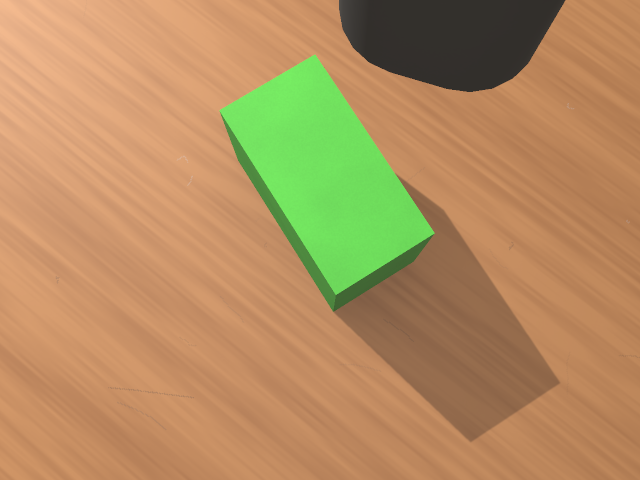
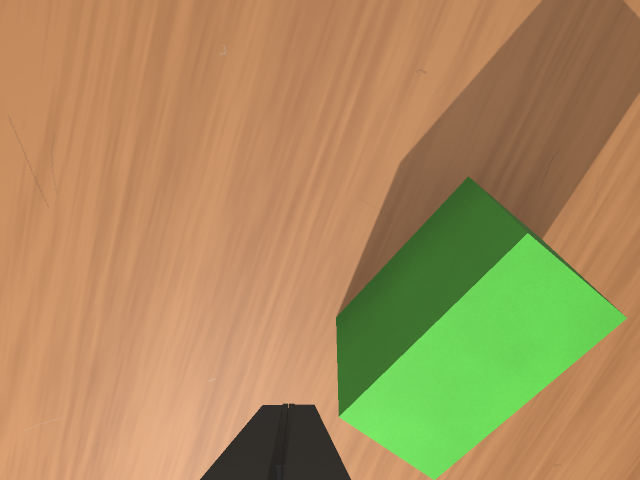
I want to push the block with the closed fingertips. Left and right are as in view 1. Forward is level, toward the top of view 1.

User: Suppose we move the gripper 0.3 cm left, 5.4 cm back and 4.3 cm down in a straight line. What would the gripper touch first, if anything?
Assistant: Nothing
